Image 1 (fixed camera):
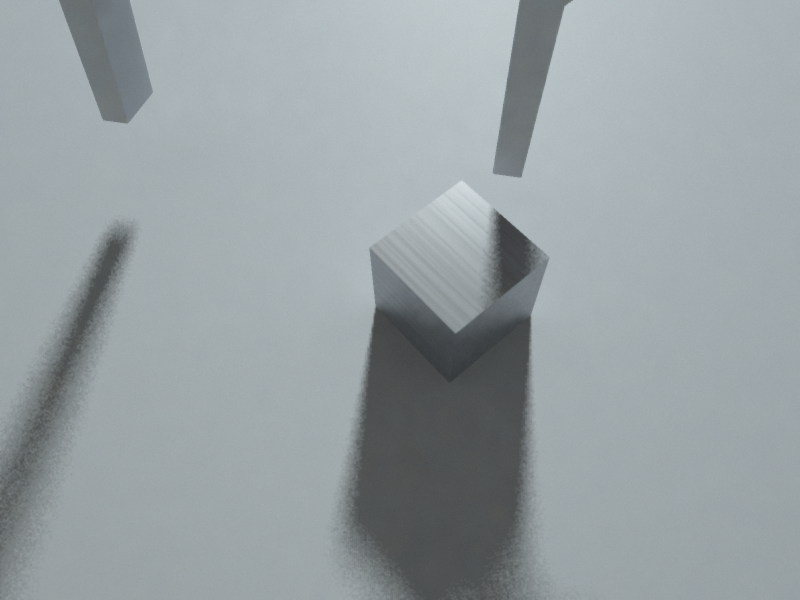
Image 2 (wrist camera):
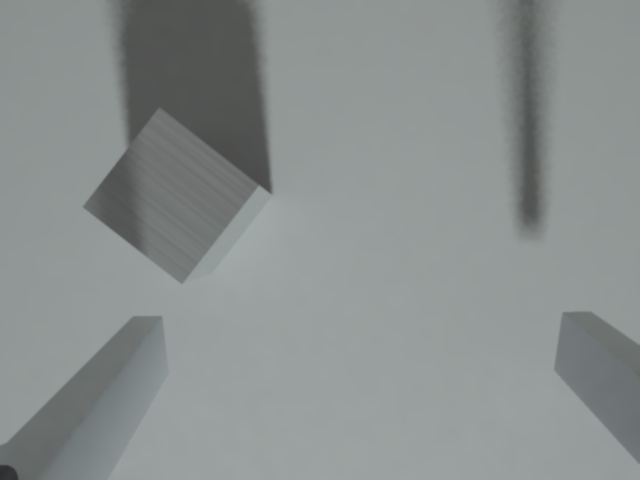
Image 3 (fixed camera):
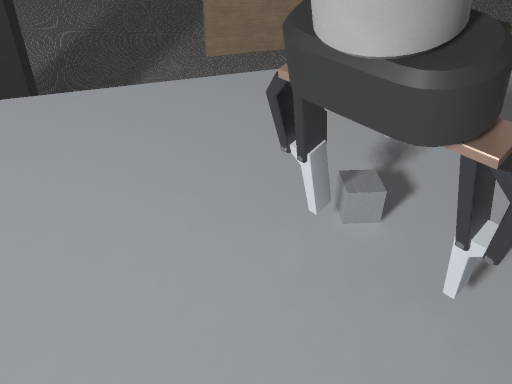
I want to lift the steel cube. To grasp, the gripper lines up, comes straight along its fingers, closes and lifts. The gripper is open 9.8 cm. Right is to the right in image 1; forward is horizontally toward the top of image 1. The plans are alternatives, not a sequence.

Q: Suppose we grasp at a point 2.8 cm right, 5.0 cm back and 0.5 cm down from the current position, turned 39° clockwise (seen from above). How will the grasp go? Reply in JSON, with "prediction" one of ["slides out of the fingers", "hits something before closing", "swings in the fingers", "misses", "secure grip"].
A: {"prediction": "secure grip"}

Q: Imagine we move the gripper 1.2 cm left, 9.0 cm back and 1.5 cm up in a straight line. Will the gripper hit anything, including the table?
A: Yes.

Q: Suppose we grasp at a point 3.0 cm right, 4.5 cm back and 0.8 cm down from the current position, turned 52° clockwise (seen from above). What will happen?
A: It's held firmly, and lifts cleanly.

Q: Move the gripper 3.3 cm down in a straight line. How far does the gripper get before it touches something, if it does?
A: About 1.9 cm

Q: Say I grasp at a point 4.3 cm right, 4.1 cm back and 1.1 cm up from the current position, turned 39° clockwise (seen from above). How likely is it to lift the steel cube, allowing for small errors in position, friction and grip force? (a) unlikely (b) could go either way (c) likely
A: b

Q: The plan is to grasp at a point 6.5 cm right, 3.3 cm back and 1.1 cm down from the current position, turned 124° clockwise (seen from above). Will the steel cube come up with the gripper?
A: No.

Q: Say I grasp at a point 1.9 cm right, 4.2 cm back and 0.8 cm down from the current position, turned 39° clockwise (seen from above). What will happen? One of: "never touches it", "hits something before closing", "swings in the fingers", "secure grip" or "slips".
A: secure grip

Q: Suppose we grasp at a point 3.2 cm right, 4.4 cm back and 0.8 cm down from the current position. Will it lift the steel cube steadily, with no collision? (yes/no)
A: yes
